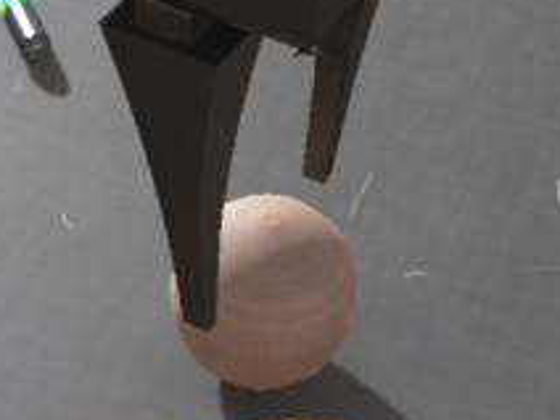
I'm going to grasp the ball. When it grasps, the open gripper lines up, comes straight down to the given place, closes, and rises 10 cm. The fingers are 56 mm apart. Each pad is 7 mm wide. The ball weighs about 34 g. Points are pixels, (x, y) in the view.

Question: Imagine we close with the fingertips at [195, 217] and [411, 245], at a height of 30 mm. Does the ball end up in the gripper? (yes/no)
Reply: no
